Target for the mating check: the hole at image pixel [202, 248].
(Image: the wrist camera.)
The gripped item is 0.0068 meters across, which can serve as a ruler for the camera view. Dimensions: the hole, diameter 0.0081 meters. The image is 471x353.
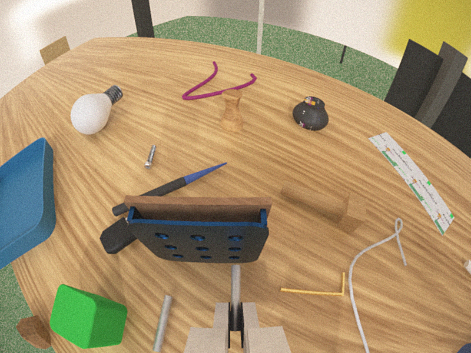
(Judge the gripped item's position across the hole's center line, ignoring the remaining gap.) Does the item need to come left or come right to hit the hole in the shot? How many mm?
Left, 22.7 mm

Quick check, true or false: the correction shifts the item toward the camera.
True

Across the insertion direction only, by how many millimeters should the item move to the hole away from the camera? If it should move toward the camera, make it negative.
-17.3 mm
